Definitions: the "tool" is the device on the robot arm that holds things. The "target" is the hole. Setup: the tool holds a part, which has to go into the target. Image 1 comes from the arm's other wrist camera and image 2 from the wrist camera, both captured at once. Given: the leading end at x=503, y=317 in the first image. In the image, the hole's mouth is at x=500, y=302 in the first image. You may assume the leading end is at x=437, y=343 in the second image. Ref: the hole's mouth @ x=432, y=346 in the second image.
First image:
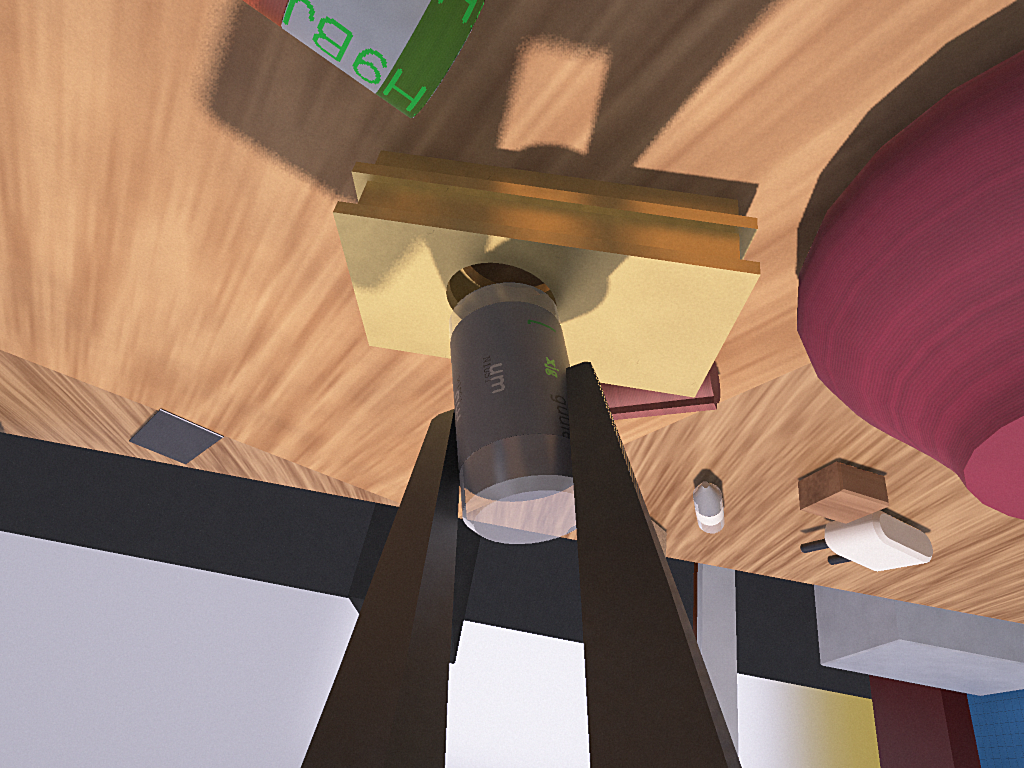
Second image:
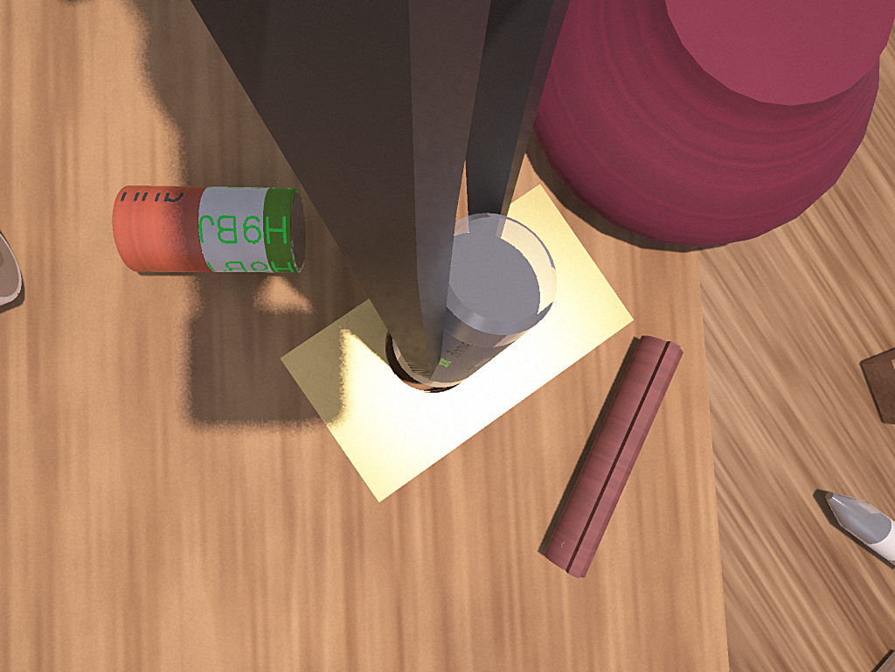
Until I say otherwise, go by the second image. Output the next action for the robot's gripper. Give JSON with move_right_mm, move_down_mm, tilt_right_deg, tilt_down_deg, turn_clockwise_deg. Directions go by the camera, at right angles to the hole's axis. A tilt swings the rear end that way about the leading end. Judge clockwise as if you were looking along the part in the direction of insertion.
{"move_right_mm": -1.2, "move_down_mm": 0.7, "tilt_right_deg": -10, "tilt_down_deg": 14, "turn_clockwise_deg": 0}
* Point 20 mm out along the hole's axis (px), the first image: x=485, y=368
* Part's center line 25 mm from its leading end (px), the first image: x=515, y=399
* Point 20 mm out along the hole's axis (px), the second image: x=436, y=343
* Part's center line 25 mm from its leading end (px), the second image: x=460, y=315
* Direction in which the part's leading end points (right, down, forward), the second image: [-0.25, 0.29, 0.92]
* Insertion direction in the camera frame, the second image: [-0.08, 0.06, 0.99]
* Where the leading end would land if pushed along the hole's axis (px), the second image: x=436, y=344
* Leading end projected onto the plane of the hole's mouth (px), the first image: x=506, y=303
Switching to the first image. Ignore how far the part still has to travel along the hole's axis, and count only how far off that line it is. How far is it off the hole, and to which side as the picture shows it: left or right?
1.4 mm to the right
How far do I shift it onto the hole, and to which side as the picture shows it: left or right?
1.4 mm to the left
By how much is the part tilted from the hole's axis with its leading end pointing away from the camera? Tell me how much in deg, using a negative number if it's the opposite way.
8
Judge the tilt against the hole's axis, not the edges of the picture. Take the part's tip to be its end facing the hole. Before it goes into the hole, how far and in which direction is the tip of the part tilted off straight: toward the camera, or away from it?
8° away from the camera
